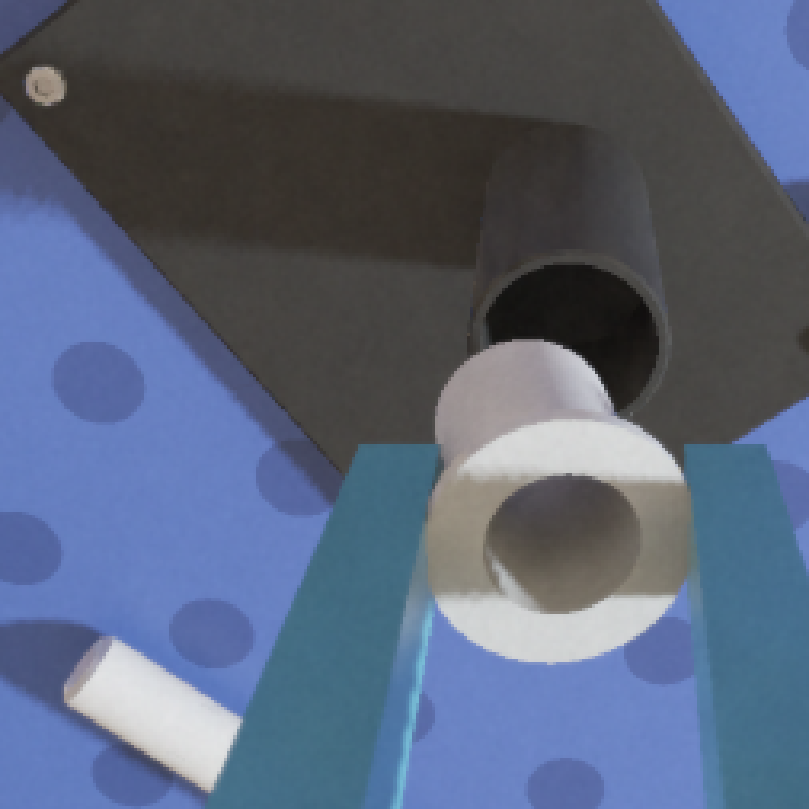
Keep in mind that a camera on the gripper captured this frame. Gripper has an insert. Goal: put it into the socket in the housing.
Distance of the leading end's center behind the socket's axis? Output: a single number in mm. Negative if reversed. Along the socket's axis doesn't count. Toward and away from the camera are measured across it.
4
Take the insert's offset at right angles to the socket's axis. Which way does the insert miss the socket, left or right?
left
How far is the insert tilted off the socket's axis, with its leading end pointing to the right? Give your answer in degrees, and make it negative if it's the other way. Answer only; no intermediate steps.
-9
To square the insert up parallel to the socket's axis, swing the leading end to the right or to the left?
right
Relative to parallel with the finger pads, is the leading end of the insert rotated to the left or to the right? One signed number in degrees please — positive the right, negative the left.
-10
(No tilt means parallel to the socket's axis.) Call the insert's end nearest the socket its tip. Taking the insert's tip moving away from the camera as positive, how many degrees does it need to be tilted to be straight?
-2°
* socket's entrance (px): [569, 346]
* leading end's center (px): [522, 421]
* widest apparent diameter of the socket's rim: 178 px
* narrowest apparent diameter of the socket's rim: 162 px
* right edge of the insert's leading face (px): [608, 416]
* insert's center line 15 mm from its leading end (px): [547, 497]
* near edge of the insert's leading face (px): [522, 340]
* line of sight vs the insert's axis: 26°
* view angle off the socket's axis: 24°
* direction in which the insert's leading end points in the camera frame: [-0.18, -0.41, 0.89]
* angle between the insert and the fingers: 11°
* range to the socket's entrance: 14.9 cm
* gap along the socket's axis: 8 mm
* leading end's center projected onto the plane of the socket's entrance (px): [524, 383]
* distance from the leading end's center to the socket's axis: 6 mm
